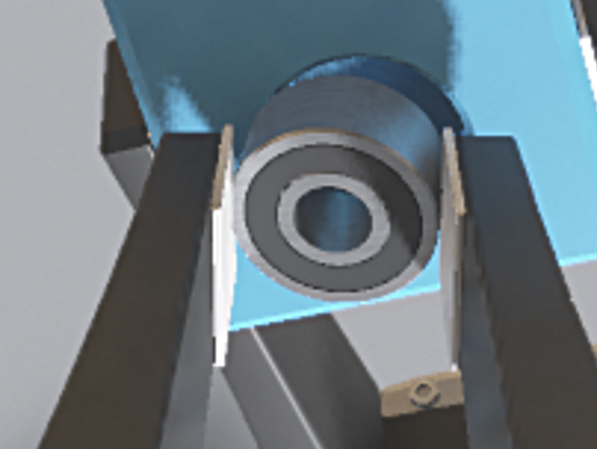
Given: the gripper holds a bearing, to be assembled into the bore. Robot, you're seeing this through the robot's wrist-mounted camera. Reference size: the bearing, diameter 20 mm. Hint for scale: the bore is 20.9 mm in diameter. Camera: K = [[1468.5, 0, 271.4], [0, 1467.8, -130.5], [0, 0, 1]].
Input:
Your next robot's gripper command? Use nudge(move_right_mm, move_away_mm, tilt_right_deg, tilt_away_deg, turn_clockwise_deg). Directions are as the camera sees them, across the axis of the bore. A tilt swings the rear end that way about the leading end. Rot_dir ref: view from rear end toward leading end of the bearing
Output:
nudge(1.8, -0.2, 4, -5, 0)
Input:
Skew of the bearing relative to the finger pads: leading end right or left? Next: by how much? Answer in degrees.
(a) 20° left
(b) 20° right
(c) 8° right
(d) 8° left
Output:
c
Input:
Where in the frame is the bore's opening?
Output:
[364, 155]
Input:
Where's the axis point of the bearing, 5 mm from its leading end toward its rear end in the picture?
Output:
[338, 191]
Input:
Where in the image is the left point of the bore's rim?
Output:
[261, 145]
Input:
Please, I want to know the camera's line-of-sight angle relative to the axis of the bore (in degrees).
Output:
30°
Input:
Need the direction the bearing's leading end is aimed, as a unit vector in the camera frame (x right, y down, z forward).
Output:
[0.17, -0.40, 0.90]
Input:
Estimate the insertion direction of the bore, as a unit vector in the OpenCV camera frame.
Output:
[0.10, -0.33, 0.94]
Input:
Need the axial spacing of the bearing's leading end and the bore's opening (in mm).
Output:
1.3 mm
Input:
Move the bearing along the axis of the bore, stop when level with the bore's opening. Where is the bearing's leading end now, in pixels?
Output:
[346, 154]
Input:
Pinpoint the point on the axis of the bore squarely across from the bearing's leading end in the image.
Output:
[363, 161]
